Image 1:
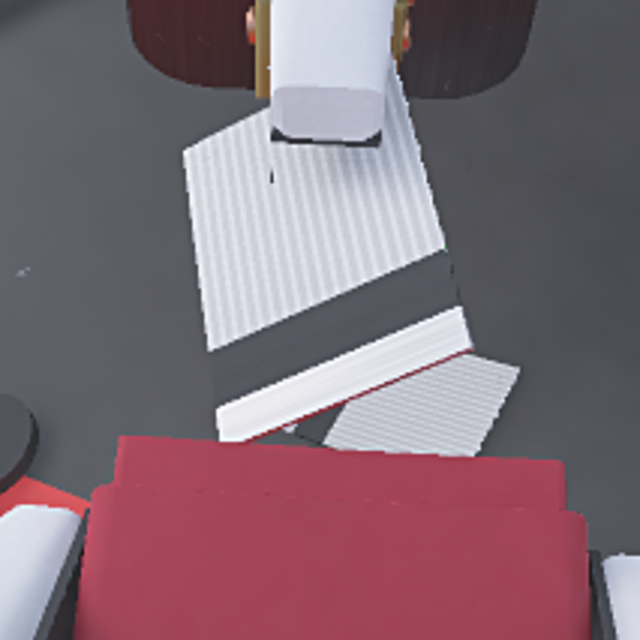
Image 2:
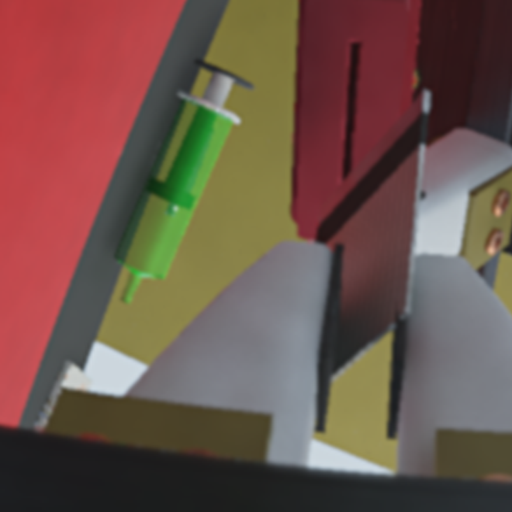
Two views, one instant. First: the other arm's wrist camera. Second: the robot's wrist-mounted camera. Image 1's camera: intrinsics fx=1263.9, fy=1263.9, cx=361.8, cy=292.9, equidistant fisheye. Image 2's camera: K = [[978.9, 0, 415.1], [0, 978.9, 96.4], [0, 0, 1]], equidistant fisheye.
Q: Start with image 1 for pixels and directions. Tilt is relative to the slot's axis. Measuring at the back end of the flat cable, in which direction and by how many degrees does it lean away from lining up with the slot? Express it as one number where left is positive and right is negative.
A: +12°

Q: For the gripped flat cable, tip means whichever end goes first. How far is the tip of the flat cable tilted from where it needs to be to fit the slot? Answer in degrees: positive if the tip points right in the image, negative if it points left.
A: +12°

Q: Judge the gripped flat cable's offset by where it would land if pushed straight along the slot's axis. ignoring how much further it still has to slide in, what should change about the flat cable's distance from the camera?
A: make it farther

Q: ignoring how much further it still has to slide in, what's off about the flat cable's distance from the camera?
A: it's too close
